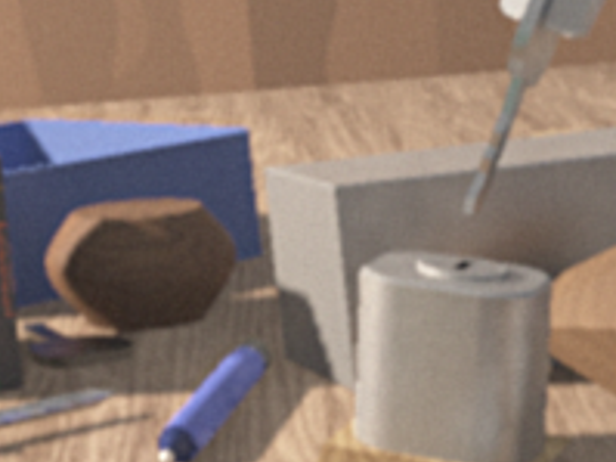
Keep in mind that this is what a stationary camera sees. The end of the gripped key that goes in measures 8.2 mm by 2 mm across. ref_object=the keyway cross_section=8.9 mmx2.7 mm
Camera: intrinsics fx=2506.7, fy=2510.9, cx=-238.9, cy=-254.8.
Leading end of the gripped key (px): (468, 214)
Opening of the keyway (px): (463, 265)
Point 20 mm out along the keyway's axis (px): (467, 168)
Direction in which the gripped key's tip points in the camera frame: [-0.39, 0.91, -0.11]
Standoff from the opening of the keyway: 10 mm
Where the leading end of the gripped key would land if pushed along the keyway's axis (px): (466, 261)
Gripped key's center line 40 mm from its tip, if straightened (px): (476, 21)

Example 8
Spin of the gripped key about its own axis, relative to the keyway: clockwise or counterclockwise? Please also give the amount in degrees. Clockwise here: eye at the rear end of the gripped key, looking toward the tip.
Unclear from this view: somewhere between 24.0 deg clockwise and 11.0 deg counterclockwise. I'd look again from closer, or from another side.

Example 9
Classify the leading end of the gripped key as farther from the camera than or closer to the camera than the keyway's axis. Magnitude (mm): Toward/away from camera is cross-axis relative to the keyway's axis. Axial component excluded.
Unclear from this view: probably between 5 mm closer and 8 mm farther. A closer look or another angle would help.

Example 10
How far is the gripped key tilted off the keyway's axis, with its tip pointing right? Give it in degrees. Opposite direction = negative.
-18.0

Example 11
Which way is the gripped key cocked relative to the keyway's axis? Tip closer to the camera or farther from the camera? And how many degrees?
Closer, 13.3 deg
